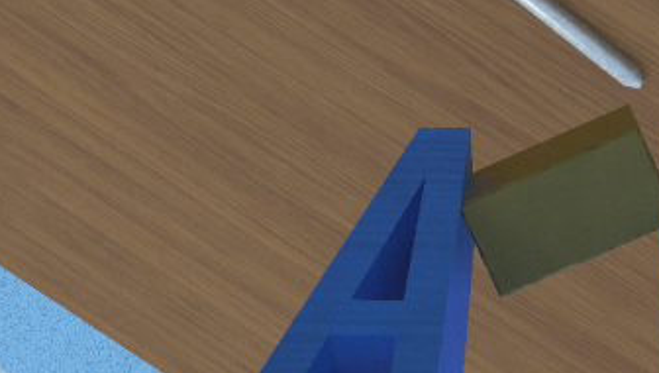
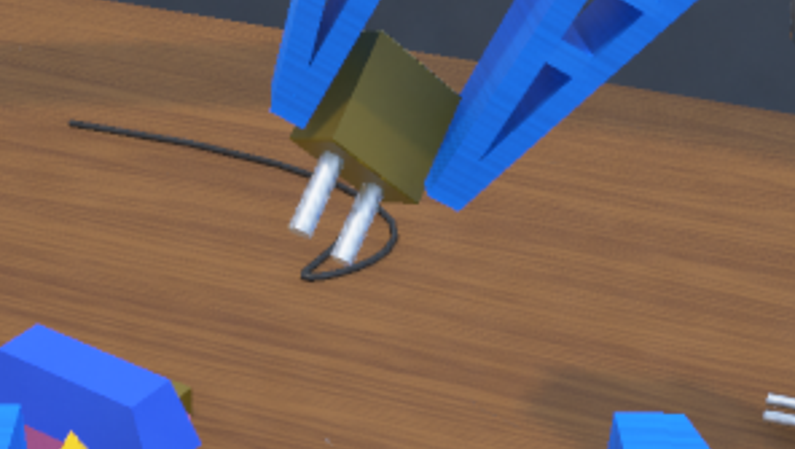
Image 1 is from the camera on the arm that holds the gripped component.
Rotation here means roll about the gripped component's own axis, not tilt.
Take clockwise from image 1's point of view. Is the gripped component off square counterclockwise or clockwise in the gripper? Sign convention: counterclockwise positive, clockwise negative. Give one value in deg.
25

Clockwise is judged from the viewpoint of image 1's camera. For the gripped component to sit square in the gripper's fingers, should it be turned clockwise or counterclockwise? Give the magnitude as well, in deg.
25° clockwise
